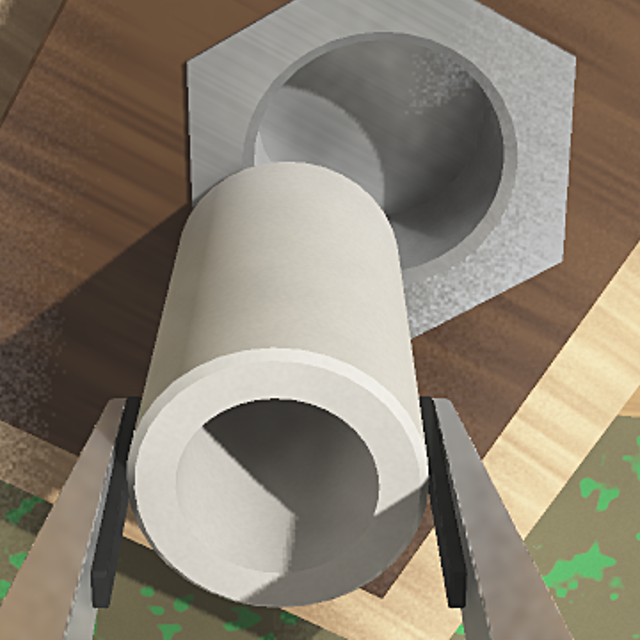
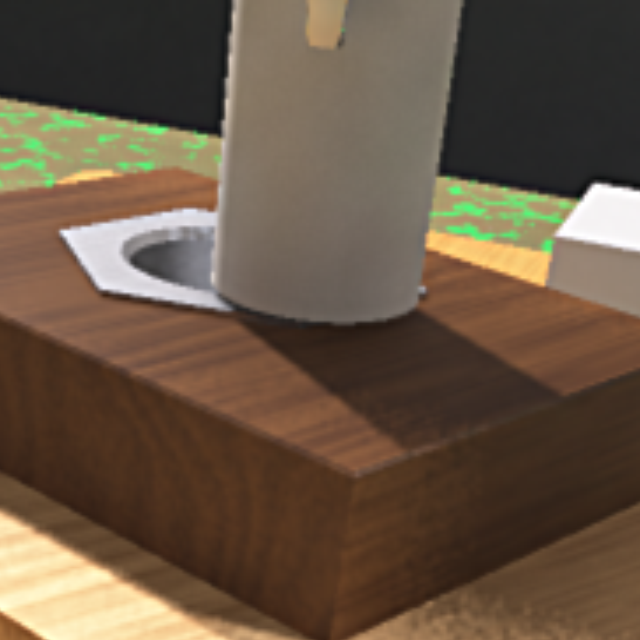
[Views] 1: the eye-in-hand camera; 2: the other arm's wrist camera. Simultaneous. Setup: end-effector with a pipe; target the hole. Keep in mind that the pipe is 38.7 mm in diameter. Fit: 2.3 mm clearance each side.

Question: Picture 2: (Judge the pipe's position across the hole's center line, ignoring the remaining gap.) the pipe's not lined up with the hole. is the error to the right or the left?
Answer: to the right
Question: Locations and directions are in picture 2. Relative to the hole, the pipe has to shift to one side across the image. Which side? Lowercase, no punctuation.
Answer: left
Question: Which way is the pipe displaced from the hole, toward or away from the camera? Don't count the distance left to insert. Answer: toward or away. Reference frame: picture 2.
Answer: toward
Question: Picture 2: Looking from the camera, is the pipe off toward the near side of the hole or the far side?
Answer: Near side
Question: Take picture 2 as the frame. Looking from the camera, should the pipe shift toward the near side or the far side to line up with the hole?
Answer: Far side
